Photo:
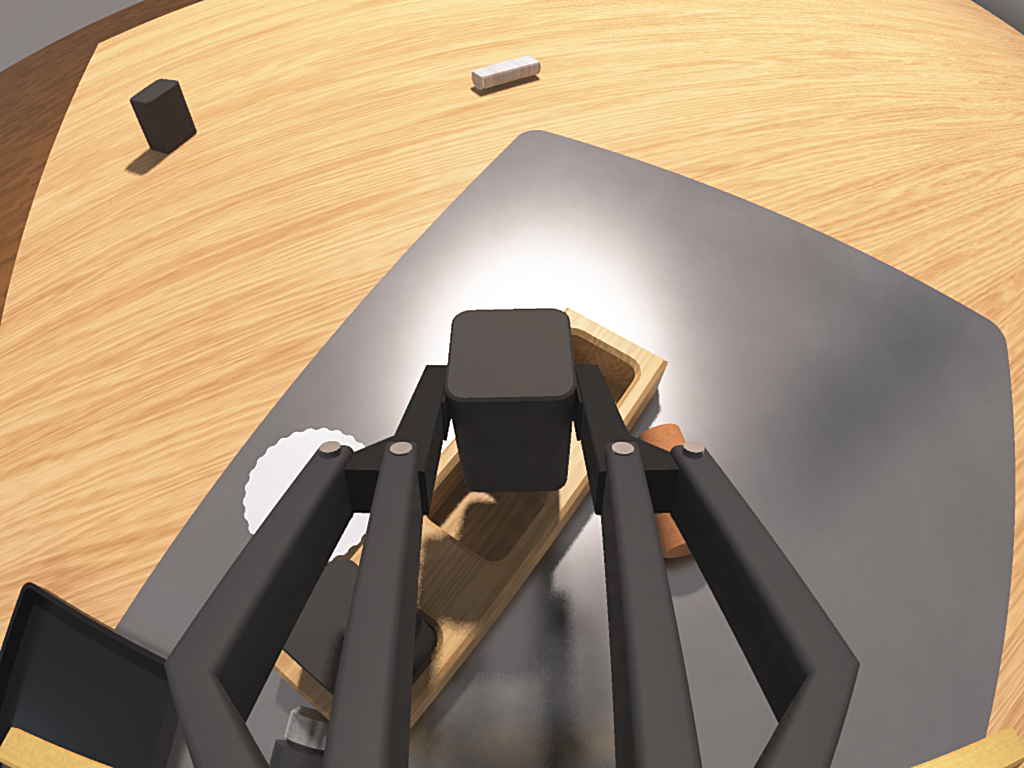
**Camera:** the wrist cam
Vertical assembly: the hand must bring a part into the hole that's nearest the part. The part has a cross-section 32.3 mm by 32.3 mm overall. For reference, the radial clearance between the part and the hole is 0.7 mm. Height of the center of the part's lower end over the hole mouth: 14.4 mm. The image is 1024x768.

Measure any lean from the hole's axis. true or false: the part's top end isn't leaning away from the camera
false
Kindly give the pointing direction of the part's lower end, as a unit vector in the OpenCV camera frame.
[0.03, 0.63, 0.78]
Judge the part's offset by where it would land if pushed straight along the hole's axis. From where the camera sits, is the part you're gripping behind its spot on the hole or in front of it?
Behind
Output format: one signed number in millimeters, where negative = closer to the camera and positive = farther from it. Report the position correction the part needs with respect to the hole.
-11
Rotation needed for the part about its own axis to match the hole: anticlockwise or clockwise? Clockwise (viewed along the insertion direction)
Clockwise
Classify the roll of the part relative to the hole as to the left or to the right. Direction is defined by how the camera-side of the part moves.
Right
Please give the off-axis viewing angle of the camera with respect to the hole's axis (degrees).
21.4°
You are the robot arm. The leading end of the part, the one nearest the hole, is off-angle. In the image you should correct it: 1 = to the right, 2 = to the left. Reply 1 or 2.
2
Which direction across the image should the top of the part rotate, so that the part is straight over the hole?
Right
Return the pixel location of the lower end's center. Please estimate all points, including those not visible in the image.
(515, 449)
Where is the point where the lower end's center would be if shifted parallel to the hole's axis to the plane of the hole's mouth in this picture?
(515, 467)
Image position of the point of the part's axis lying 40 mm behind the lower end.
(511, 368)
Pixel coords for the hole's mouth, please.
(486, 499)
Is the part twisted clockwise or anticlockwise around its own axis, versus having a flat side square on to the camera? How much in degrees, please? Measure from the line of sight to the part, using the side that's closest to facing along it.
Clockwise, 2.5°
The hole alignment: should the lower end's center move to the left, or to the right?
Left
